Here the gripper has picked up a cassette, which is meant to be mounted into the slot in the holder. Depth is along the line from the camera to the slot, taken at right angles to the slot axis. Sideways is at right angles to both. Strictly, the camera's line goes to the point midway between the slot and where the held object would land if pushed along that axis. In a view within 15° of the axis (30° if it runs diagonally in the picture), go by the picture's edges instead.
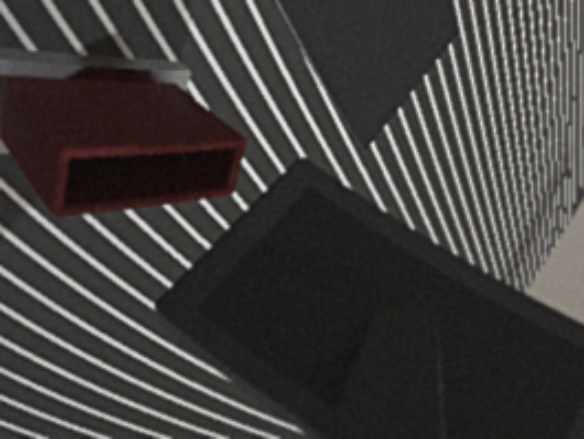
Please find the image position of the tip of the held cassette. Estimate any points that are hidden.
(229, 235)

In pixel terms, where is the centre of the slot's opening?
(158, 177)

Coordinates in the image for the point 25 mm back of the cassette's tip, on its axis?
(364, 331)

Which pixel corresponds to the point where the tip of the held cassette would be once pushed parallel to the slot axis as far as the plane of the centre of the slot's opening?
(152, 165)

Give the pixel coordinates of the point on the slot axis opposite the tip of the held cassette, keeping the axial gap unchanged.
(235, 246)

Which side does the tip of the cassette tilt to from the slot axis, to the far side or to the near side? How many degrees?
Near side, 19.0°

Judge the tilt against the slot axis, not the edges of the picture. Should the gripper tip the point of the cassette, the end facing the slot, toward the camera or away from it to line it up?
Away from it

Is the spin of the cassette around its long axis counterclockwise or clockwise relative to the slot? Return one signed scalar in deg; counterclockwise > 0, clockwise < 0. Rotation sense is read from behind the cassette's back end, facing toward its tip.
+31.6

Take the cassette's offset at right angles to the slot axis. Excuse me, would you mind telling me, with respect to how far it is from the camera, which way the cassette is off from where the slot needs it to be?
Too near the camera

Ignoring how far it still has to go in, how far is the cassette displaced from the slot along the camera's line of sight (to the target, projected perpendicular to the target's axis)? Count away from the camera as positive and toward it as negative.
-3.1 mm

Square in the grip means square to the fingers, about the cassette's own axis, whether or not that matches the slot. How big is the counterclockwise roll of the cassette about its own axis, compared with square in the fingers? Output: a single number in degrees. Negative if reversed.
+3.1
